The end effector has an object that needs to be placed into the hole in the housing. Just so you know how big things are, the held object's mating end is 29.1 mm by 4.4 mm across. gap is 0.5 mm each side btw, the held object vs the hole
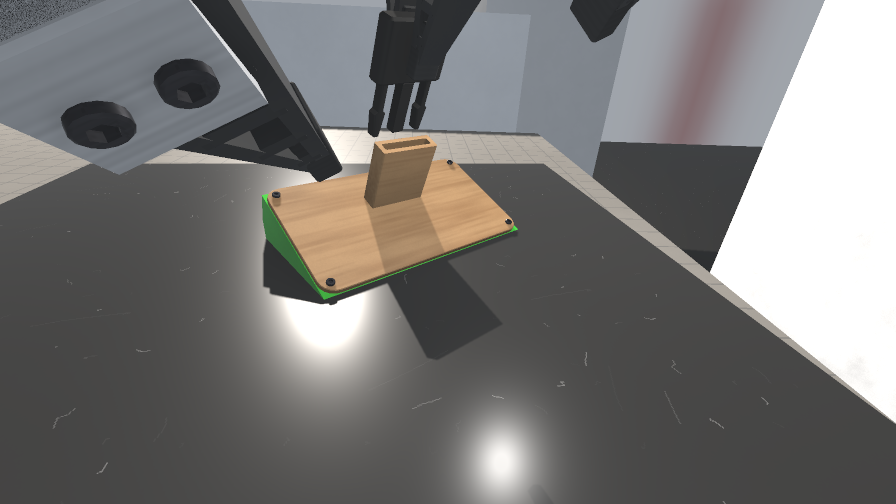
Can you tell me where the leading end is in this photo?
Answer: [394, 130]

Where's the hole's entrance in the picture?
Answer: [406, 143]

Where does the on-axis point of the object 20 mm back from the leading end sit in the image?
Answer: [404, 86]

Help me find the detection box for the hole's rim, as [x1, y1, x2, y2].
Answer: [381, 138, 431, 150]

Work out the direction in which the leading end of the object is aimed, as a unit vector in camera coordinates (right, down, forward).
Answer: [-0.28, 0.69, 0.67]

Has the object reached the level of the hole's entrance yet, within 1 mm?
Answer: No

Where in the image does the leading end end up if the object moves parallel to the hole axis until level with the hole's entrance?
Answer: [383, 176]

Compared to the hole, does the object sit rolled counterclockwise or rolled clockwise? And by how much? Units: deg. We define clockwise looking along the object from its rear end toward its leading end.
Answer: Counterclockwise, 7 degrees

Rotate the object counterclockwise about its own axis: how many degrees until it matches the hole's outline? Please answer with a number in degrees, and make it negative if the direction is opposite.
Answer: -7

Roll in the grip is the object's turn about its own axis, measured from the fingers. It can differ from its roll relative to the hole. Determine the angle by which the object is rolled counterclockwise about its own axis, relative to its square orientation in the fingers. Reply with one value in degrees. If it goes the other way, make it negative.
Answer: +7

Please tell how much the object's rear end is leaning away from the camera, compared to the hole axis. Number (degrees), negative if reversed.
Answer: +1

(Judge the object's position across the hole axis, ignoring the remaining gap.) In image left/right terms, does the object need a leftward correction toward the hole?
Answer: No

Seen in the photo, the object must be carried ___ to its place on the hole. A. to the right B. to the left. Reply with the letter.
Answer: A

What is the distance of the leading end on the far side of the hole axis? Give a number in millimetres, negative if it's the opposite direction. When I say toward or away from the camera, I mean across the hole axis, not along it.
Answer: -34.6
